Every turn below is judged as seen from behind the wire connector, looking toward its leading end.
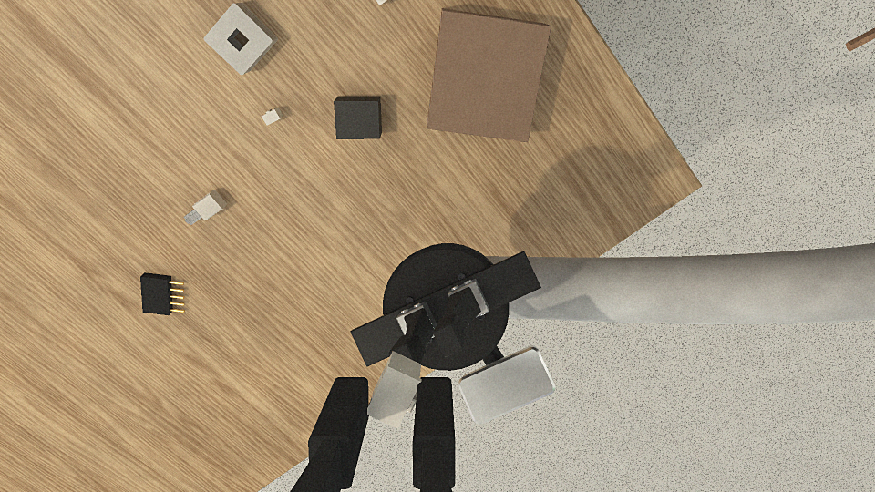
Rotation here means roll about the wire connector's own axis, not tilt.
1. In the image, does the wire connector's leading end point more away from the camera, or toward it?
away

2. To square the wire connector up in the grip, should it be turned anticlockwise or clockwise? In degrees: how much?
anticlockwise, 26 degrees

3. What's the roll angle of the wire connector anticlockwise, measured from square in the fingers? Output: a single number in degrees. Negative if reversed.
-26
